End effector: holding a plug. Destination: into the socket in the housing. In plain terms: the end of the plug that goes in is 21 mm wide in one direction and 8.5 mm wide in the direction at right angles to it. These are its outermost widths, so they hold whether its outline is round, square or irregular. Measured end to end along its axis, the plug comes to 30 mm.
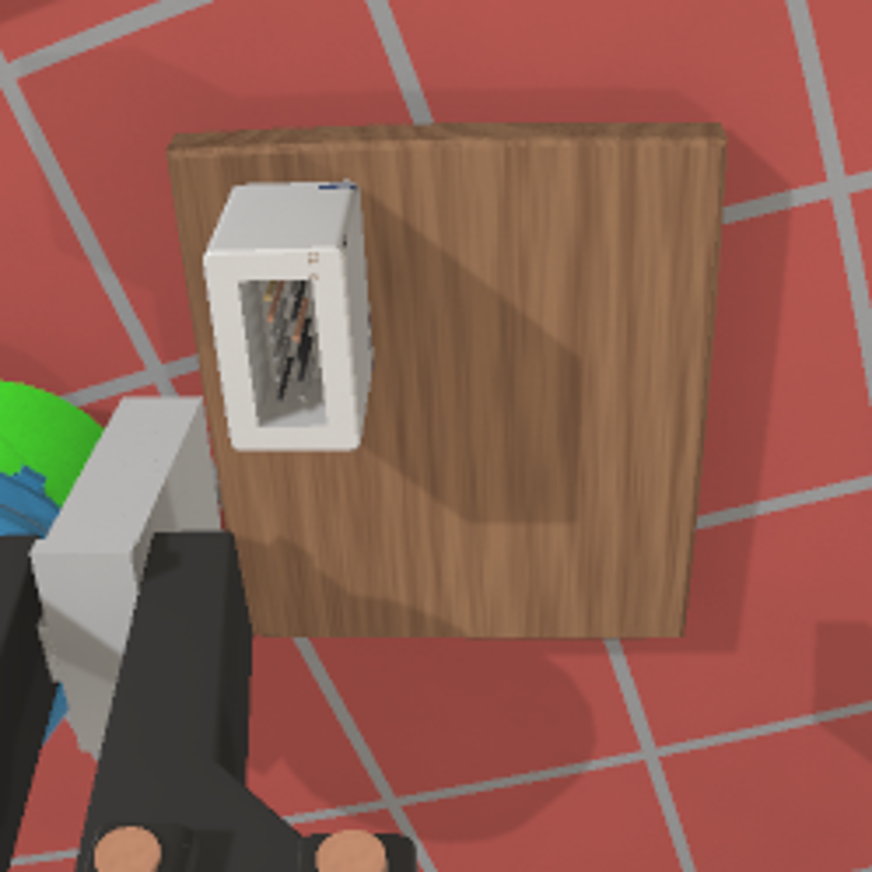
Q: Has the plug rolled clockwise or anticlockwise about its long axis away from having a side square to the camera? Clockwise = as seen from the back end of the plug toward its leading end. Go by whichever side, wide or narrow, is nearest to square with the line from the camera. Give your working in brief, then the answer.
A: Across its leading end, its midline runs from [138, 484] to [215, 483]
Square to the camera, that would run from [140, 467] to [213, 499]
So it's rolled about 28° anticlockwise
So: Anticlockwise
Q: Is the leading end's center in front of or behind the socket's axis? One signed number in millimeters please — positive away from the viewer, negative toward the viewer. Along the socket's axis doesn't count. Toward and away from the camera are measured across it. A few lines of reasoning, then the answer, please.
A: Leading end at [176, 483], socket at [283, 355]
Gap along the axis ≈ 33.2 mm
Pushed straight in, it lands at [230, 325]
Its miss has a component of 13.1 px toward the viewer
Scale that way ≈ 6.7 px/mm
Offset = 13.1 / 6.7 = 2.0 mm
So: -2.0
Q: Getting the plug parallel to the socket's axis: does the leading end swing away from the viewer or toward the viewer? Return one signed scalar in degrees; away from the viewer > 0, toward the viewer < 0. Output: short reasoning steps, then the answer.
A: If it were straight, the plug would be seen about 39° from end-on
It's seen about 35° from end-on
Its back end leans 39 - 35 = 4° toward the viewer, so its leading end points away from the viewer
So: -4
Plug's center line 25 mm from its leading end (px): [115, 627]
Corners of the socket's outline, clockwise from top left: [237, 281], [312, 279], [327, 426], [258, 426]
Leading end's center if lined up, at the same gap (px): [240, 517]
